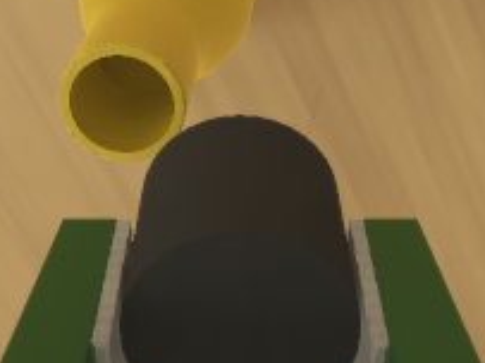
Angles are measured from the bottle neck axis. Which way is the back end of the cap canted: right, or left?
It's canted right.

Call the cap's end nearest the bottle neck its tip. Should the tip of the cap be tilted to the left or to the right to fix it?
The tip should be tilted to the right.

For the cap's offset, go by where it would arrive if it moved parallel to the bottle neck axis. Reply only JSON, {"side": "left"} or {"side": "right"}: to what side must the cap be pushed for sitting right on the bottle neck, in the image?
{"side": "left"}

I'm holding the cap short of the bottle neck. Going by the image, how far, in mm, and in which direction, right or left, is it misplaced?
16.0 mm, right

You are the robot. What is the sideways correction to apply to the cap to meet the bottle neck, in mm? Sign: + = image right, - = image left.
-16.0 mm

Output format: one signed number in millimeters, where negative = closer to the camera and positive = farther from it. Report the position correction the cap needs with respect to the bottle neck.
-2.3

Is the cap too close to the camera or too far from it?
Too far

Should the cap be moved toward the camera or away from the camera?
toward the camera
